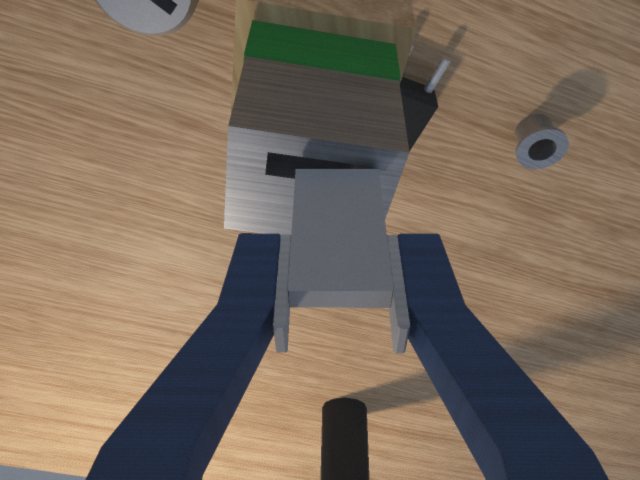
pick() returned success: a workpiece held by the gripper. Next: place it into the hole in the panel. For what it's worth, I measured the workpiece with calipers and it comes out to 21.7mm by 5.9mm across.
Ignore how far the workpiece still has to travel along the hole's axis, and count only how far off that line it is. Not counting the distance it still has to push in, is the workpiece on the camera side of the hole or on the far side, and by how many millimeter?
On the far side, 0.8 mm.
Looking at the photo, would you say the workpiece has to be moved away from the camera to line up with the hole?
No
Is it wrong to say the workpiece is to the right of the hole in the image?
No
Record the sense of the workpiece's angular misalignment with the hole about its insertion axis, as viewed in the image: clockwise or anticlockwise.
anticlockwise
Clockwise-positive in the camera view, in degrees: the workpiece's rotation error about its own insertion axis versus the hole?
-10°
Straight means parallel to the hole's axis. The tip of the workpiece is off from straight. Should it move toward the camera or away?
toward
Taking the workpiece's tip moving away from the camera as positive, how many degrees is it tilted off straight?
3°
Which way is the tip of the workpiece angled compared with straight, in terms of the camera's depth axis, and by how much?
Away from the camera, 3°
